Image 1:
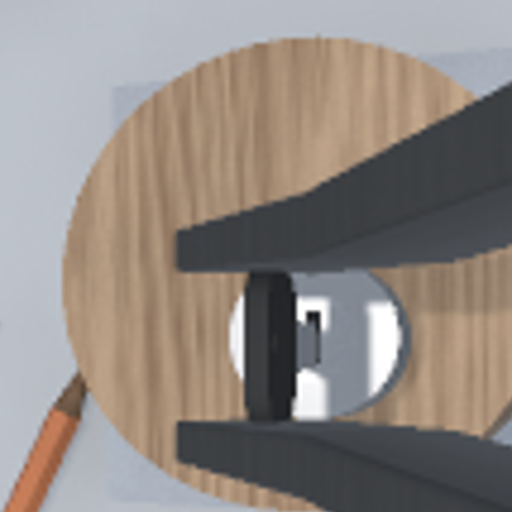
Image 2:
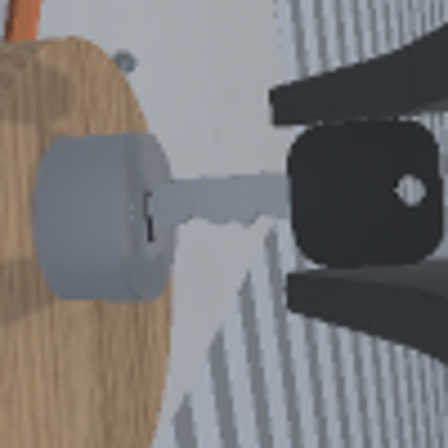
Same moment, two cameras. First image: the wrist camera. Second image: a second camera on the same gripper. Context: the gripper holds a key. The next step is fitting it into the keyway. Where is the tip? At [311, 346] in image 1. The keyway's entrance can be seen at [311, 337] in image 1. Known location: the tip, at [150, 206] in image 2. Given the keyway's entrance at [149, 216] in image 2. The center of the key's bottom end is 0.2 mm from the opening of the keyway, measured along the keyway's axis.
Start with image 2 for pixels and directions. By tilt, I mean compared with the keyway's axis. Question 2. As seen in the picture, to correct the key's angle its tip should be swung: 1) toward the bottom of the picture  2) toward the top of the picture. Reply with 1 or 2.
2

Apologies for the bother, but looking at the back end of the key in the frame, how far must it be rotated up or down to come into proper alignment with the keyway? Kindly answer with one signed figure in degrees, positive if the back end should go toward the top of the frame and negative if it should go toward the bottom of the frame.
-2°

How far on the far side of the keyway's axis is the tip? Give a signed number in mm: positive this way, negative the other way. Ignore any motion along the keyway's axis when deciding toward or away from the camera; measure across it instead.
0.0

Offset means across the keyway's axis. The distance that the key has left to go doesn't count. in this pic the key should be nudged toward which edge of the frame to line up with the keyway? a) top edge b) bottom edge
b

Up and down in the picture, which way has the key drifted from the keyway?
Up

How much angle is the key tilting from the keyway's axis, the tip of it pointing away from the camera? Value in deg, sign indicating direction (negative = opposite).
+2

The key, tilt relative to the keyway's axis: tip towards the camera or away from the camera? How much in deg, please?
2° away
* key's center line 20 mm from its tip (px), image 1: [287, 346]
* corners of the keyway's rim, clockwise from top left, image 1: [303, 311], [320, 311], [320, 362], [302, 362]
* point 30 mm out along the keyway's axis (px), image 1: [267, 329]
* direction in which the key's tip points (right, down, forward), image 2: [-0.86, 0.06, 0.50]
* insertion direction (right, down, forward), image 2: [-0.88, 0.04, 0.47]
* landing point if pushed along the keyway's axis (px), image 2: [148, 206]
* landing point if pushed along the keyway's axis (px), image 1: [311, 346]

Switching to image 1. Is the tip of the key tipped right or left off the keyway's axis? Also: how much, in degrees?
2° left
